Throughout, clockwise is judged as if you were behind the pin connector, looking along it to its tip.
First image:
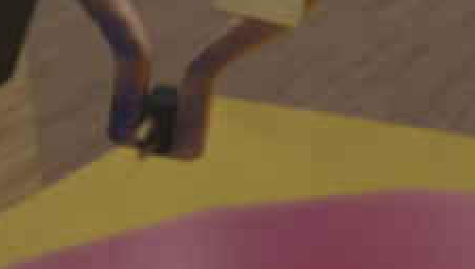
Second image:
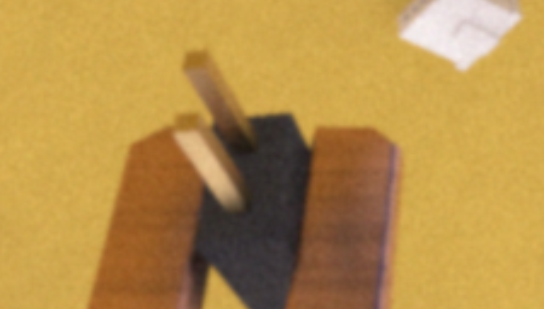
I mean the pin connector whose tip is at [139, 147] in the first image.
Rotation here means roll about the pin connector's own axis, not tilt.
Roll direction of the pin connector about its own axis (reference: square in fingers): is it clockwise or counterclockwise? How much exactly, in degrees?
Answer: Clockwise, 5 deg
